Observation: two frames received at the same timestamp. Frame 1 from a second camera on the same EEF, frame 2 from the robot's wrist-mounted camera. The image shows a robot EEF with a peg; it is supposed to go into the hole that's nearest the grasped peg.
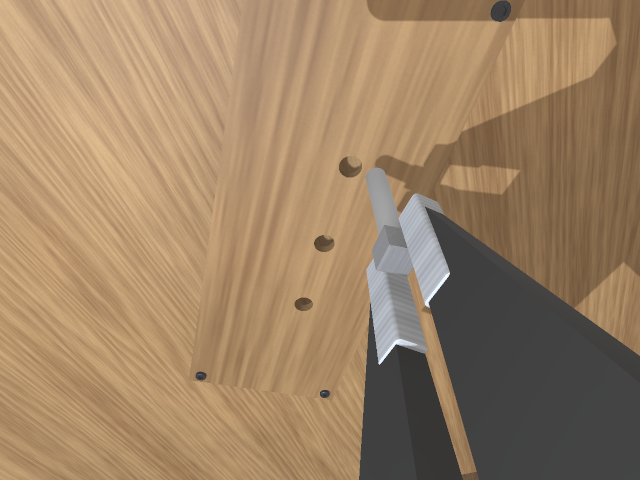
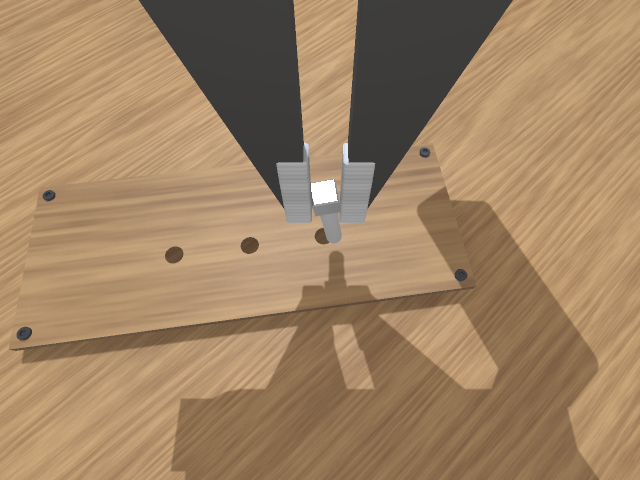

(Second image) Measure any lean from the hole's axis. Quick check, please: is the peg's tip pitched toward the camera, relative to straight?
No
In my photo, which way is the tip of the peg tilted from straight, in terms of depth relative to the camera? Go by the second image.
Away from the camera
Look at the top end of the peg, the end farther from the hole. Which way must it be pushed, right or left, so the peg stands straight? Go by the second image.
Right
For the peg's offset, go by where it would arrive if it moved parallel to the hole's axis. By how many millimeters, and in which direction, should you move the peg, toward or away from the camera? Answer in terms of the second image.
5.4 mm away from the camera
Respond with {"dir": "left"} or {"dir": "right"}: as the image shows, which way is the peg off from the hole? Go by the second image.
{"dir": "right"}
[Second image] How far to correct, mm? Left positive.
4.4 mm
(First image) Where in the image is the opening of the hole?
(350, 166)
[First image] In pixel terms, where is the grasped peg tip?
(375, 176)
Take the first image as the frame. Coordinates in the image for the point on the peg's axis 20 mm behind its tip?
(386, 214)
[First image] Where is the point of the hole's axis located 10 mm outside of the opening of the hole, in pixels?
(353, 179)
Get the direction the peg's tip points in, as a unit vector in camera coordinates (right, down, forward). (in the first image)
[-0.04, -0.64, 0.77]
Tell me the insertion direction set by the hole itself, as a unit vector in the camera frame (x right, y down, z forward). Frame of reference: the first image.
[-0.03, -0.55, 0.84]
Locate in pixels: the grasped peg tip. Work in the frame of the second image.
(334, 236)
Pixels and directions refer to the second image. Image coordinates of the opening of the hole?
(323, 236)
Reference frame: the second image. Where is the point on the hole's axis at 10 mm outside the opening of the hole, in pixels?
(323, 226)
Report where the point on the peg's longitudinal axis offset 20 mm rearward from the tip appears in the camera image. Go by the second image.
(329, 216)
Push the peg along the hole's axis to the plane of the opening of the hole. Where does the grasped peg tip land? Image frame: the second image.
(333, 247)
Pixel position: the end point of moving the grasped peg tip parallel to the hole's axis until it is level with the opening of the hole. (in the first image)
(370, 161)
